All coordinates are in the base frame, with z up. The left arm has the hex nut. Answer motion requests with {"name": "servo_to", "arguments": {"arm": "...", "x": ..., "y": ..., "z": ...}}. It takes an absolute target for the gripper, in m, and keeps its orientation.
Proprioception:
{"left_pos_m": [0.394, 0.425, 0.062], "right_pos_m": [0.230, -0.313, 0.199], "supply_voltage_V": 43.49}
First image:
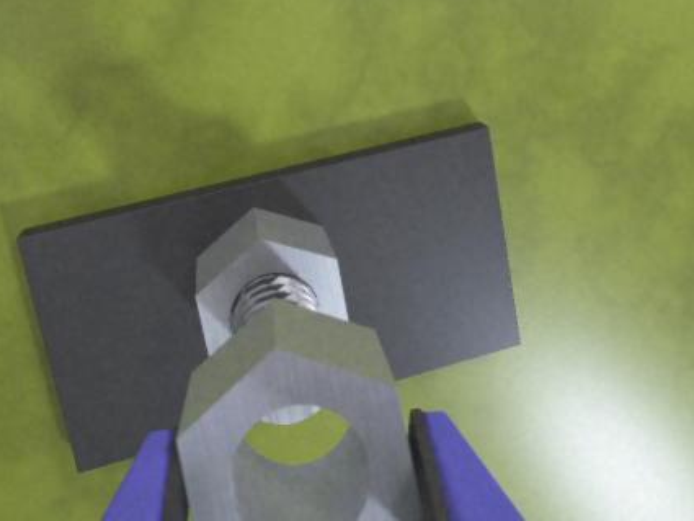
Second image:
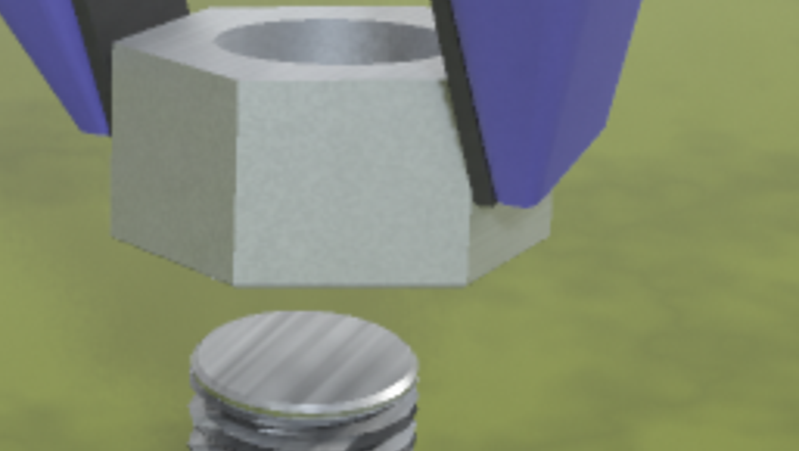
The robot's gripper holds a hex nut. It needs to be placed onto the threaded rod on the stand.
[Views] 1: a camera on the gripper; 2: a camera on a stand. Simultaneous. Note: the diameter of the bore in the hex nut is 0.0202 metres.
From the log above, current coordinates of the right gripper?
[0.230, -0.313, 0.199]

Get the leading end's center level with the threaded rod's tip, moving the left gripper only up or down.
{"name": "servo_to", "arguments": {"arm": "left", "x": 0.394, "y": 0.425, "z": 0.052}}
